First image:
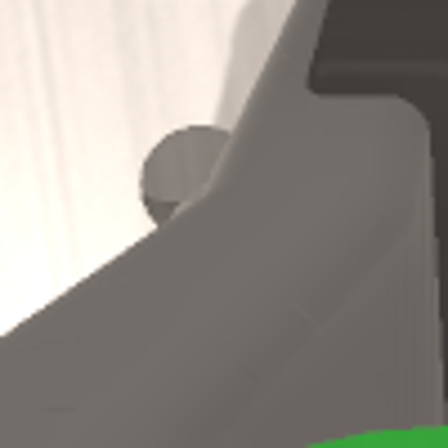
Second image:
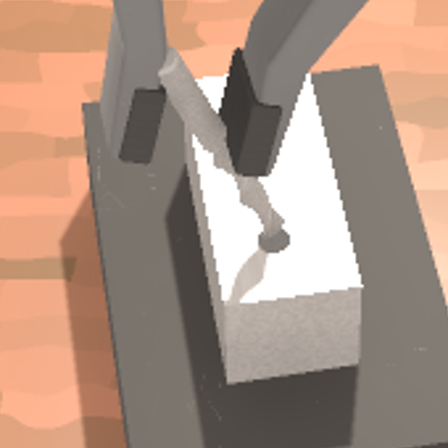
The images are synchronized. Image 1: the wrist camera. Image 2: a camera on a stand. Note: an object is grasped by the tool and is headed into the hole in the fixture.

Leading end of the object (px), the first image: (204, 211)
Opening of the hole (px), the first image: (200, 184)
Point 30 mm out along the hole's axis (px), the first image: (256, 260)
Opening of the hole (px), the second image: (273, 239)
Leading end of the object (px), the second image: (273, 228)
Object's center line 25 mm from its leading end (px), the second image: (239, 175)
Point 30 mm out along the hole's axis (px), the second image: (273, 155)
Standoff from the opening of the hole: 2.4 mm
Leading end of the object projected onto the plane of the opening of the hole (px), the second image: (273, 234)
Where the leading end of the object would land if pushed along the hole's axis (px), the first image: (201, 206)
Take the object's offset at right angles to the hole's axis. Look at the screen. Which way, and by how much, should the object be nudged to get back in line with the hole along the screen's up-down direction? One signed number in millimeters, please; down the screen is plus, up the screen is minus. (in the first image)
-1.5 mm
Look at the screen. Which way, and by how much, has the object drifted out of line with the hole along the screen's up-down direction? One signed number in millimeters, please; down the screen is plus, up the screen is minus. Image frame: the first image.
+1.5 mm
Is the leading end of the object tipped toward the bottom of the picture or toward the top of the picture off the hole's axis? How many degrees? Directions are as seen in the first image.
Unclear from this view: somewhere between 3° up and 30° down. I'd look again from closer, or from another side.
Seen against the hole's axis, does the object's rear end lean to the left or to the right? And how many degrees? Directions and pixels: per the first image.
Can't tell exactly from this view: somewhere between 1° right and 35° right. I'd look again from closer, or from another side.
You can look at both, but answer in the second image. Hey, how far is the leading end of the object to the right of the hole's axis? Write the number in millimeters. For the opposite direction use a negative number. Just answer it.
-0.1
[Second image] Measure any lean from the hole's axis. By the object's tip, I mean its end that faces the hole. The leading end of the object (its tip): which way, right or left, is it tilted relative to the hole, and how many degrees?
Right, 18°
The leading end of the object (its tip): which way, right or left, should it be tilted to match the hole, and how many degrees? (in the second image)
Left, 18°
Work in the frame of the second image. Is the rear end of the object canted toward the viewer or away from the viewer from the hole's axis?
Toward
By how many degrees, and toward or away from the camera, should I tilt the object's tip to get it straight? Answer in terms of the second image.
9 degrees, toward the camera.
